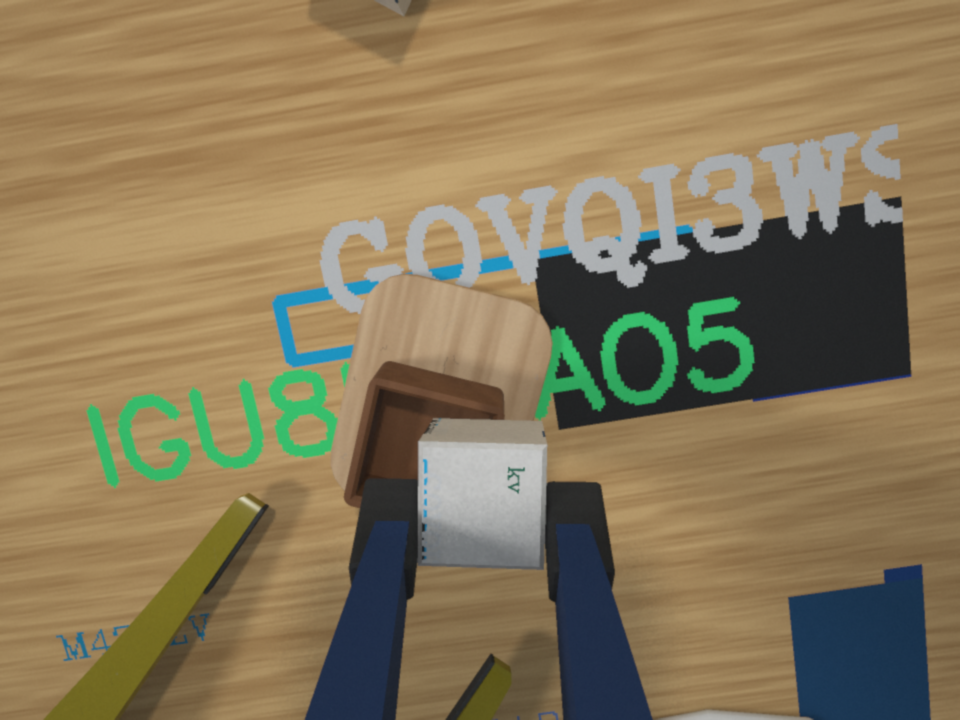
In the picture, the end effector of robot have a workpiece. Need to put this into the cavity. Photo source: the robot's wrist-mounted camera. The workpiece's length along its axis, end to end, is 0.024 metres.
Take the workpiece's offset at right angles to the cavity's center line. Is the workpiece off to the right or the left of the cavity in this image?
The right
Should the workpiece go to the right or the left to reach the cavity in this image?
The left
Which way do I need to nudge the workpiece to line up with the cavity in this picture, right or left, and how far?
Left, 12.9 mm
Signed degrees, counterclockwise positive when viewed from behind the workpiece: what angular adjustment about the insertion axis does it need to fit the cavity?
-13
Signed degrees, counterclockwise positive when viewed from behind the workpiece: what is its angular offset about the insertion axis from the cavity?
+13
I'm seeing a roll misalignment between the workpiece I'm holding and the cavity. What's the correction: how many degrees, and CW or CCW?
13° CW
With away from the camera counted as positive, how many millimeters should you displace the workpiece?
3.2 mm
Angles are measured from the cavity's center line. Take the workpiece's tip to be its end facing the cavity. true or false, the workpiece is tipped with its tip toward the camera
false
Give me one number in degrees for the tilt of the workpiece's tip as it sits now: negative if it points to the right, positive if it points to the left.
-2°
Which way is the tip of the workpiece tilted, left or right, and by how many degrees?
Right, 2 degrees
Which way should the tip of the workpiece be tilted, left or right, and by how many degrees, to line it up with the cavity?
Left, 2 degrees
